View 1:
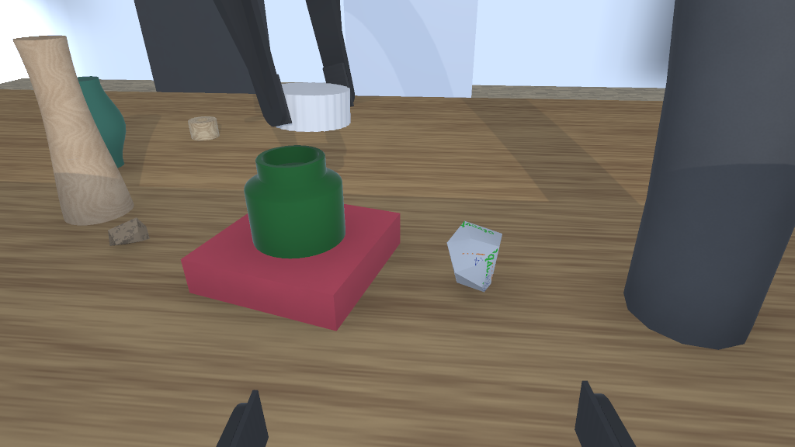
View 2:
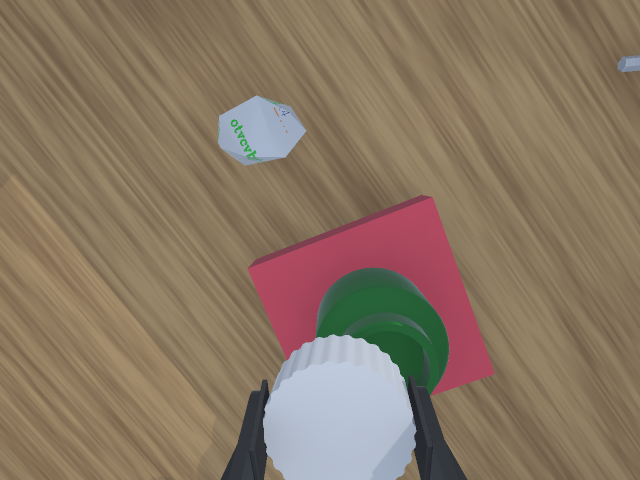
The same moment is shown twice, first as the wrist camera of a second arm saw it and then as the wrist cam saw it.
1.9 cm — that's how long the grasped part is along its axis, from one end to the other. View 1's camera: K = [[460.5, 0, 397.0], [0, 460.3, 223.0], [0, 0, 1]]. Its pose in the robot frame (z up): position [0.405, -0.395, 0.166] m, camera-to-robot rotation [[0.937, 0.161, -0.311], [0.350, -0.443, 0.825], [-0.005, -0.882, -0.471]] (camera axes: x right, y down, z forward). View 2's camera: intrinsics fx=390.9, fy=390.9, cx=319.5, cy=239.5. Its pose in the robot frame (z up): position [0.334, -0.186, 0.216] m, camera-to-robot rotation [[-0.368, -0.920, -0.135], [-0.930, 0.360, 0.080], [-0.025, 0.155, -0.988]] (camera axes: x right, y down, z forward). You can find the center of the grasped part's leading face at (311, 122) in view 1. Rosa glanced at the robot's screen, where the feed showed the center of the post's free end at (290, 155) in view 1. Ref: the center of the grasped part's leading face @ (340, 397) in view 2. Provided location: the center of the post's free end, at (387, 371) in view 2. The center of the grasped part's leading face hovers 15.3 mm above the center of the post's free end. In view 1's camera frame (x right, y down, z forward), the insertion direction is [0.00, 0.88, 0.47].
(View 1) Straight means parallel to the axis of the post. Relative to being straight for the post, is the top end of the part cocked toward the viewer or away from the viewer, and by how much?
Away from the viewer, 2°

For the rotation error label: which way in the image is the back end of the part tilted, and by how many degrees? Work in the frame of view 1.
Right, 3°

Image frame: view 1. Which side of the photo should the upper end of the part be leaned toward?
The left.

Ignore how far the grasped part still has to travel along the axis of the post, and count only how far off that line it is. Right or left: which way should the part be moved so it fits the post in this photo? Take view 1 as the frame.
left

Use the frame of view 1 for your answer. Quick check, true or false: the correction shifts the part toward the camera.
True

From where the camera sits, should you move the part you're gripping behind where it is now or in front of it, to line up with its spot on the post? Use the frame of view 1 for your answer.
In front

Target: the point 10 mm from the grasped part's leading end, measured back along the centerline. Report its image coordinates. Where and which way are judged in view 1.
(310, 105)

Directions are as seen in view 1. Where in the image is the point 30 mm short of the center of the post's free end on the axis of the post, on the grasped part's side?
(284, 103)

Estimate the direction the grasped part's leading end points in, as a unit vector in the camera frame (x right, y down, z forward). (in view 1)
[-0.03, 0.90, 0.43]

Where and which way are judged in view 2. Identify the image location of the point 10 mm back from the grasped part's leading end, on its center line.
(339, 414)

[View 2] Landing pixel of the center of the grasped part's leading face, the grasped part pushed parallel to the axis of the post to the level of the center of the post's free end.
(339, 375)

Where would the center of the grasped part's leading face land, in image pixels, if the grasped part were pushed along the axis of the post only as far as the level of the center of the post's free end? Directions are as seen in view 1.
(313, 147)

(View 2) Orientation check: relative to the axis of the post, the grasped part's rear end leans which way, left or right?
left
